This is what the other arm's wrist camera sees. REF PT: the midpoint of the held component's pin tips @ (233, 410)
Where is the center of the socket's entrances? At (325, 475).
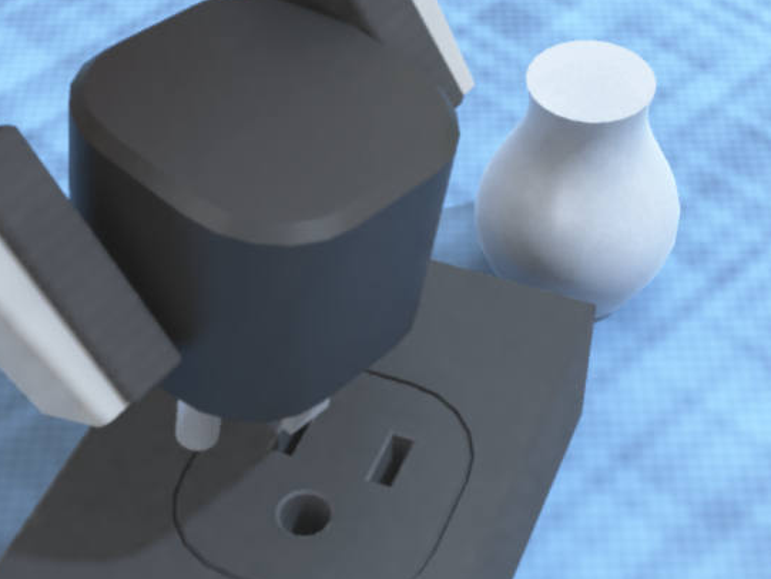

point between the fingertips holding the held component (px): (266, 240)
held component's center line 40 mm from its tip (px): (266, 135)
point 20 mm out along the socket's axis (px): (316, 361)
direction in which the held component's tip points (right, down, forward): [-0.18, 0.63, 0.76]
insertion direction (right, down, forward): [-0.01, 0.62, 0.78]
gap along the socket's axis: 8.1 mm
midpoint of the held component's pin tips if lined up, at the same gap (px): (321, 431)
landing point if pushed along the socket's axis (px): (240, 454)
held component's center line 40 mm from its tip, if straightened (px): (192, 136)

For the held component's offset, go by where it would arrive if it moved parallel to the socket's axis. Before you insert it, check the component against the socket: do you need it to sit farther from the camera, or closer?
Closer

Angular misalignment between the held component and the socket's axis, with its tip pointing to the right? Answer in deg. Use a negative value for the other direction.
-10

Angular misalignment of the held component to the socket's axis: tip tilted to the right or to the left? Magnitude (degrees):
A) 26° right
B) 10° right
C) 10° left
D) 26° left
C

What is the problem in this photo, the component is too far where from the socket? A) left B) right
A

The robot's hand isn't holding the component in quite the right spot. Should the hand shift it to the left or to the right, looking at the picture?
It should shift it to the right.

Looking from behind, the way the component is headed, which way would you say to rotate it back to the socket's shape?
Counterclockwise.
